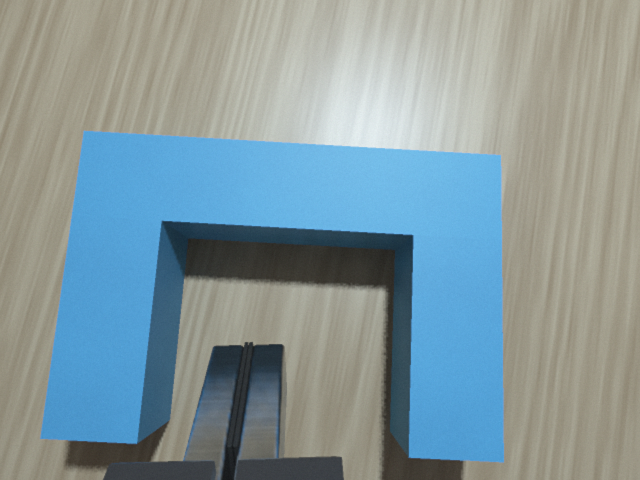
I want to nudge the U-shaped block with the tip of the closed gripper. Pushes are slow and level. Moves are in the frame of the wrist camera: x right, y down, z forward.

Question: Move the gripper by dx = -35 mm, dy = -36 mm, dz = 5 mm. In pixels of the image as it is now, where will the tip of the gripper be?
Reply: (114, 221)

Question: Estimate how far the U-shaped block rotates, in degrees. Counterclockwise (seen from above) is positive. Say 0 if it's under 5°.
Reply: -19
